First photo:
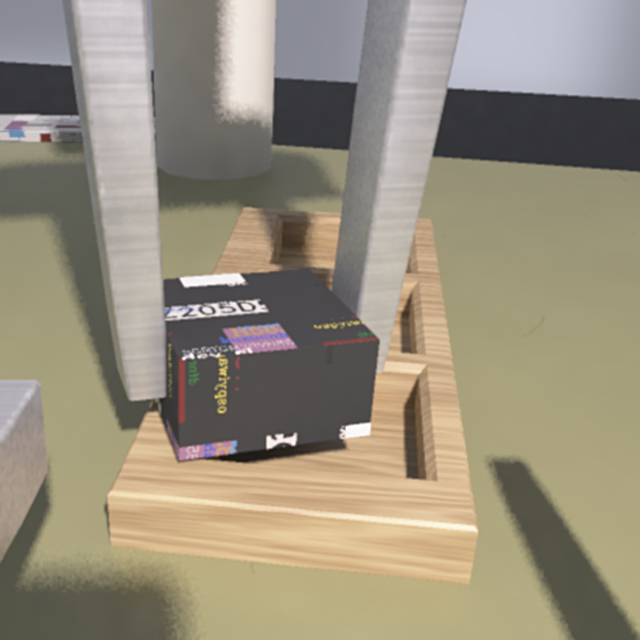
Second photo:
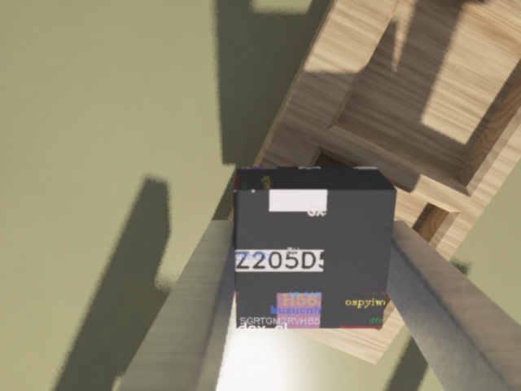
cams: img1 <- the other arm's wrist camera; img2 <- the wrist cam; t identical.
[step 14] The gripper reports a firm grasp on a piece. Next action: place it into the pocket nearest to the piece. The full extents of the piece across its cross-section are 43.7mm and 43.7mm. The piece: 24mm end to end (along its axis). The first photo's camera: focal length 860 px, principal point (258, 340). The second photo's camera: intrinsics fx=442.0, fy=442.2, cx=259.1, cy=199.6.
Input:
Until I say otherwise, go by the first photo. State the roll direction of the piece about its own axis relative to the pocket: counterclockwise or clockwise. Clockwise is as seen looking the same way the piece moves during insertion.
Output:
counterclockwise
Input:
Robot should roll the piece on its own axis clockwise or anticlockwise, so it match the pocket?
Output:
clockwise
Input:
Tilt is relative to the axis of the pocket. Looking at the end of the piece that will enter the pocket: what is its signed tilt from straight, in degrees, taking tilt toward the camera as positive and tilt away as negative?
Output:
1.6°
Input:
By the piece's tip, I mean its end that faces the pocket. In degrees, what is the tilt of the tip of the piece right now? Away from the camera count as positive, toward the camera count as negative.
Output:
-1.6°
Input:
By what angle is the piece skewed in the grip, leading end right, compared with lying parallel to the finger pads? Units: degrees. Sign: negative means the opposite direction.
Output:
0.0
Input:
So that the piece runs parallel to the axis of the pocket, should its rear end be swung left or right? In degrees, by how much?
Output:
left, 1.1°
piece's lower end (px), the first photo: (248, 399)
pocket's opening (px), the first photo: (321, 406)
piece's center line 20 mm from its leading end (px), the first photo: (251, 323)
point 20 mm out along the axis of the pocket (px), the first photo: (326, 332)
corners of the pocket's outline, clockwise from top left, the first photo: (237, 353), (419, 367), (427, 474), (204, 454)
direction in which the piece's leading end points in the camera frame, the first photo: [-0.04, 0.90, 0.43]
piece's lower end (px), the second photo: (303, 229)
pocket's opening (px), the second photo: (351, 245)
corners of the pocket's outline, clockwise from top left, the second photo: (321, 153), (451, 214), (377, 324), (257, 274)
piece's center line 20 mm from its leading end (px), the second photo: (310, 257)
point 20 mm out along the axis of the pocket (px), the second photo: (362, 275)
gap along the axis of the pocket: 1.2 mm
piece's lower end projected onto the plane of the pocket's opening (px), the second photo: (303, 228)
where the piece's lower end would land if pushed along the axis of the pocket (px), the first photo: (248, 403)
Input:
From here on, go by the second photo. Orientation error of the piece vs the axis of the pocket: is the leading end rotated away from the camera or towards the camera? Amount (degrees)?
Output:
away, 0.6°
